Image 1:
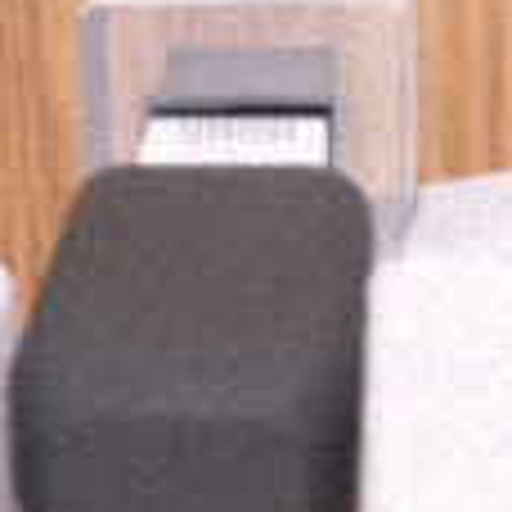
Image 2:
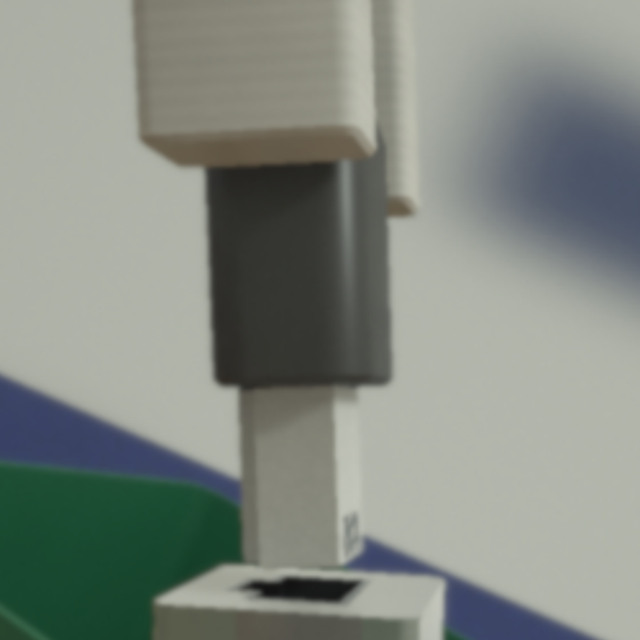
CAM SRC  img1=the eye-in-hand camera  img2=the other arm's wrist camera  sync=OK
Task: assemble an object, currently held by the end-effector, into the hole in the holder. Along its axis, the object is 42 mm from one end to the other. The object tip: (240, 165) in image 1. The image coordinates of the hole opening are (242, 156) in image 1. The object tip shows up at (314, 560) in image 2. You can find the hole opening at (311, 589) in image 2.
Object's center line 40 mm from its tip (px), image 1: (180, 480)
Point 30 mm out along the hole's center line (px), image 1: (210, 328)
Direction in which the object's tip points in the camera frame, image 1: [0.00, -0.30, 0.95]
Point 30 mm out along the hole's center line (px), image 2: (323, 237)
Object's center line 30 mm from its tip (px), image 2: (301, 208)
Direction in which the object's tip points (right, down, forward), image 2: [0.03, 1.00, 0.07]
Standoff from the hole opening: 2.5 mm
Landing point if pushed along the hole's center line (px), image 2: (313, 589)
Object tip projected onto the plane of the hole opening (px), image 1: (242, 153)

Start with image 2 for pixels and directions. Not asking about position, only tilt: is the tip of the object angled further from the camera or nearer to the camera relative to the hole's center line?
Nearer

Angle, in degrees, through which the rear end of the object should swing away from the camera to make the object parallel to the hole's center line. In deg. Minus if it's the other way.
-1.7

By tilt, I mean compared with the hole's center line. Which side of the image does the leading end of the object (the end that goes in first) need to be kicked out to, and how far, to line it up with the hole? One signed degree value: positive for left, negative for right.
4.0°

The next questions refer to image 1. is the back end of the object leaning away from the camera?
yes
